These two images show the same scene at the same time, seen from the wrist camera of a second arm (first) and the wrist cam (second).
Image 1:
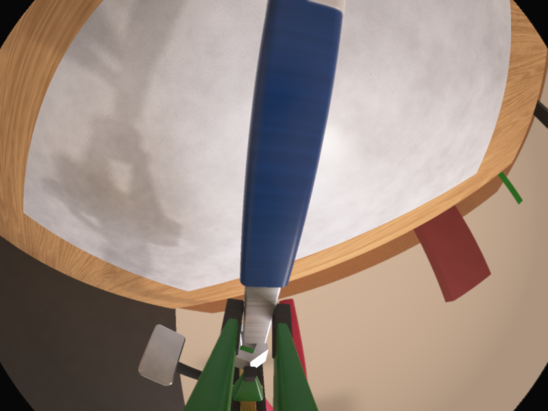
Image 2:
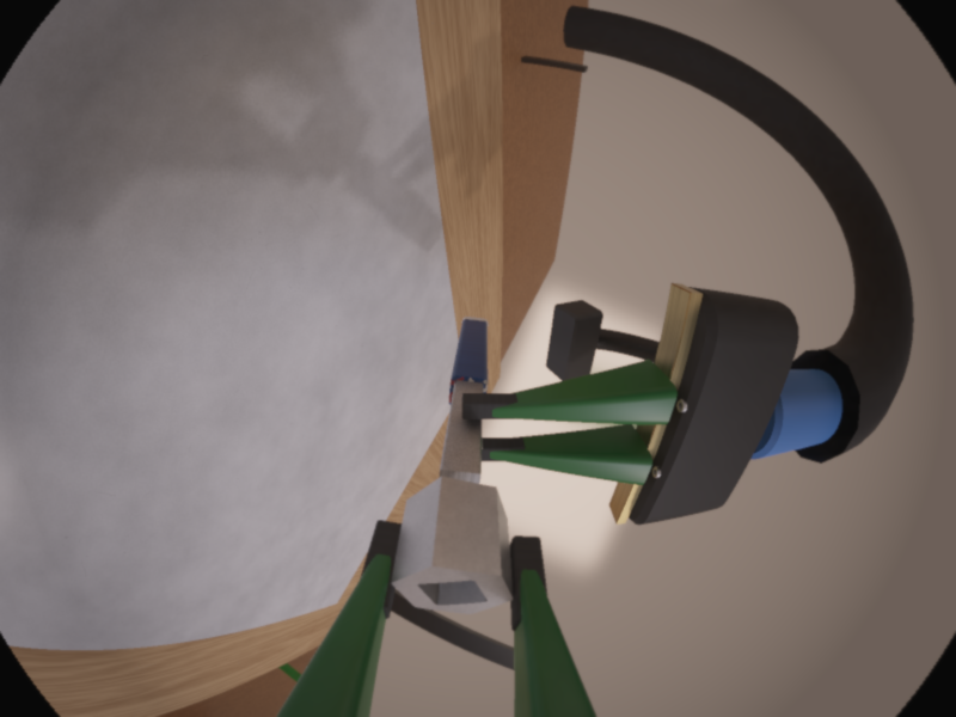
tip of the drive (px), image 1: (254, 333)
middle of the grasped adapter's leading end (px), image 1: (246, 342)
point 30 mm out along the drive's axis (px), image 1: (251, 349)
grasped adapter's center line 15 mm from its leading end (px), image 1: (246, 349)
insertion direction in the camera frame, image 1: [0.13, -0.87, -0.47]
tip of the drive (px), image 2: (458, 486)
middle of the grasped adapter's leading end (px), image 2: (458, 509)
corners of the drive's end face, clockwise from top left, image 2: (439, 469), (481, 474), (476, 501), (437, 496)
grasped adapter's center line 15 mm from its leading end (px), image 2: (455, 555)
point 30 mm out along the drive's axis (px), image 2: (451, 568)
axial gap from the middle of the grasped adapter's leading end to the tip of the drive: 13.2 mm
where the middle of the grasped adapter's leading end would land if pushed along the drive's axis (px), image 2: (461, 476)
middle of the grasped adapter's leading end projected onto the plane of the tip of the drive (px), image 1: (246, 334)

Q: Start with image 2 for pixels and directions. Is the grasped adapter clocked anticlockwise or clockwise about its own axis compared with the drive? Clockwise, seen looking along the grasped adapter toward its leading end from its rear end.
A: anticlockwise

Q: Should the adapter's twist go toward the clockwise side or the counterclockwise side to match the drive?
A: clockwise

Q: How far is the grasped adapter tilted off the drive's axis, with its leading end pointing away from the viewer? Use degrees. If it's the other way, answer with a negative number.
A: -2

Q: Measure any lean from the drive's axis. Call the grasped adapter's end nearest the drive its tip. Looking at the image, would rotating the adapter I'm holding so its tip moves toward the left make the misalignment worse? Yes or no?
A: Yes

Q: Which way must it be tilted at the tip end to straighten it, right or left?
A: right

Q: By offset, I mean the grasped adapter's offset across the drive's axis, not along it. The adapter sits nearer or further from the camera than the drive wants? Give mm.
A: Nearer, 4.2 mm.

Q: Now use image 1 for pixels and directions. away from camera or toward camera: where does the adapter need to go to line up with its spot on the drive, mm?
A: away from camera, 0.8 mm

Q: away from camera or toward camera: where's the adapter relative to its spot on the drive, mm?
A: toward camera, 0.8 mm
